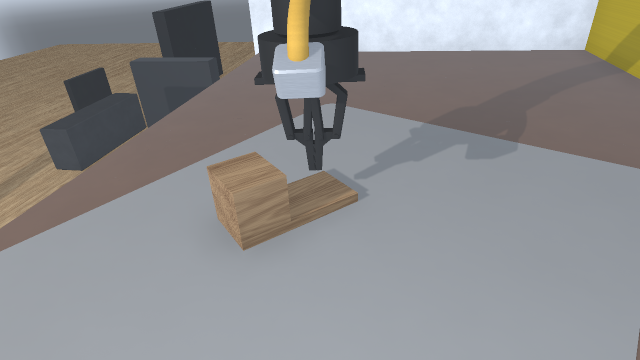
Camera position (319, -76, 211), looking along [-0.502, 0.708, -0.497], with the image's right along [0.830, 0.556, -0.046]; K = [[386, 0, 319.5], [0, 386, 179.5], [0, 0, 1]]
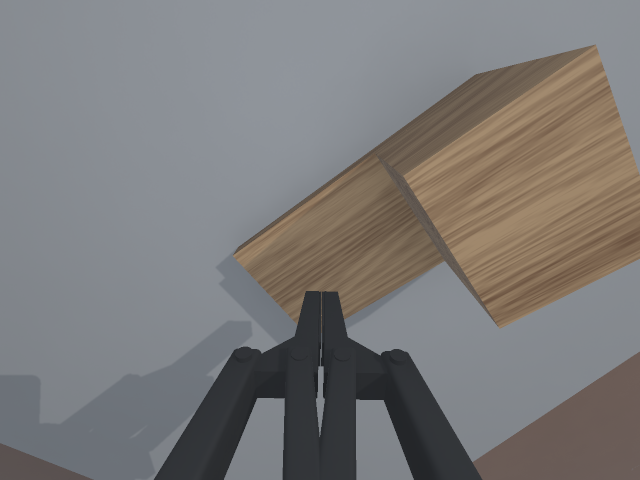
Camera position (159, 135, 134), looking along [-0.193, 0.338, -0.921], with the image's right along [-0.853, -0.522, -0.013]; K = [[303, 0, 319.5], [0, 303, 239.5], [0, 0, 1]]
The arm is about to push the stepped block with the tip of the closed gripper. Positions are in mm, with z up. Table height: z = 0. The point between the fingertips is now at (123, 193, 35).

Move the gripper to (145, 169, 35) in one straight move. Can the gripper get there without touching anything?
Yes.

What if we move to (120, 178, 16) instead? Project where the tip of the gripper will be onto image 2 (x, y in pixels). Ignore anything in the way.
(348, 256)
